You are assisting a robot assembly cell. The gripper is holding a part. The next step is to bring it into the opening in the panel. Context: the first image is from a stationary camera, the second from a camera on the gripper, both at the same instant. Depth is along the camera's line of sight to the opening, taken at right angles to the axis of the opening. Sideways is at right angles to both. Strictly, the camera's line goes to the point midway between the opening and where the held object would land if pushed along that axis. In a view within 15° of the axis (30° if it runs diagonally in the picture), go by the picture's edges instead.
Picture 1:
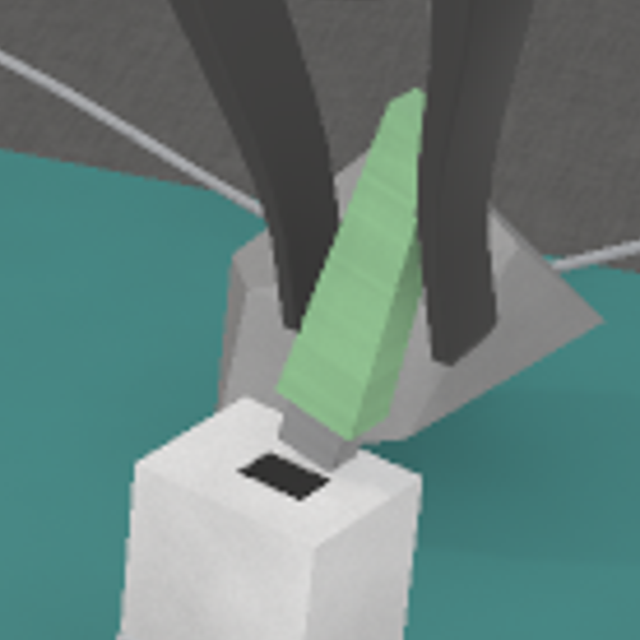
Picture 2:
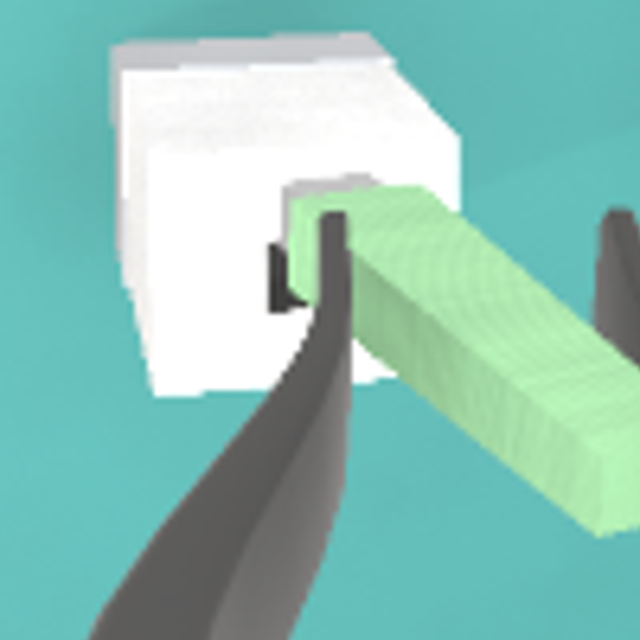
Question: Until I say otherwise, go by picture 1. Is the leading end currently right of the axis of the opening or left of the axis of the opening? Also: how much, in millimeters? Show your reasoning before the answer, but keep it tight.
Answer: Leading end at [316, 448], opening at [284, 476]
Gap along the axis ≈ 1.2 mm
Pushed straight in, it lands at [315, 454]
Its miss has a component of 28.7 px right
Scale that way ≈ 6.25 px/mm
Offset = 28.7 / 6.25 = 4.6 mm
So: Right, 4.6 mm
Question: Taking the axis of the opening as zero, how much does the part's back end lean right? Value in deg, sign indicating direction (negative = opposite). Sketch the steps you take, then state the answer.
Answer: Leading end at [316, 448]
50 mm back along its center line: [397, 206]
If it were straight, that would be at [345, 177]
The difference has a component of 54.0 px right
At about 6.5 px/mm, that's 54.0 / 6.5 = 8.3 mm
Its back end leans asin(8.3 / 50) = 10° that way, so its leading end points left
So: 10
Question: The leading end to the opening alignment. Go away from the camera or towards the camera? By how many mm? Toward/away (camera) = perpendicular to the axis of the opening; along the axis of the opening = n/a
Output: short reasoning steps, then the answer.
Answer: Picture 1: leading end at [316, 448], opening at [284, 476]
Picture 2: leading end at [320, 206], opening at [320, 274]
Let g be the gap along the axis, d the offset away from picture 1's camera, and s the offset to the right in picture 1
s ≈ 4.6 mm
In picture 1 it looks 5.1 mm out along the axis: 0.85 g + 0.52 d = 5.1
In picture 2 it looks -6.9 mm out along the axis: 0.42 g - 0.9 d - 0.11 s = -6.9
Solving: g = 1.3 mm, d = 7.7 mm
So: Towards, 7.7 mm
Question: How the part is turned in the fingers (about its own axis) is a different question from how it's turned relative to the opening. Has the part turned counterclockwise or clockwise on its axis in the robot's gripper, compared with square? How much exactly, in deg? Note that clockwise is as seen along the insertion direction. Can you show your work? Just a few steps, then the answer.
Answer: Across its leading end, its midline runs from [291, 430] to [341, 465]
Square in the fingers, that would run from [291, 431] to [341, 465]
So it's rolled about 1° clockwise
So: Clockwise, 1°
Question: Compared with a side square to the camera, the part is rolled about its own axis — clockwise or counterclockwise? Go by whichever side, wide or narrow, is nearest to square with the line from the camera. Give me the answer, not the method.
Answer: Clockwise
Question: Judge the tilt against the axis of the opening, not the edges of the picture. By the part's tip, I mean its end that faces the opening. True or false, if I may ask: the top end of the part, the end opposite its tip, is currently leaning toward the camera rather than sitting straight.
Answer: True
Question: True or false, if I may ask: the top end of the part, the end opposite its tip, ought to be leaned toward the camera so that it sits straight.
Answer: False
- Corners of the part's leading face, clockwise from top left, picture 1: [278, 438], [304, 422], [354, 457], [328, 473]
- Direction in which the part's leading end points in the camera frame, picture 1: [-0.14, 0.78, 0.61]
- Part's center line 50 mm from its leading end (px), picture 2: [542, 390]
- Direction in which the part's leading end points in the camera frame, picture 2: [-0.29, -0.20, 0.93]
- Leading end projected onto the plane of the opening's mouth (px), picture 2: [318, 202]
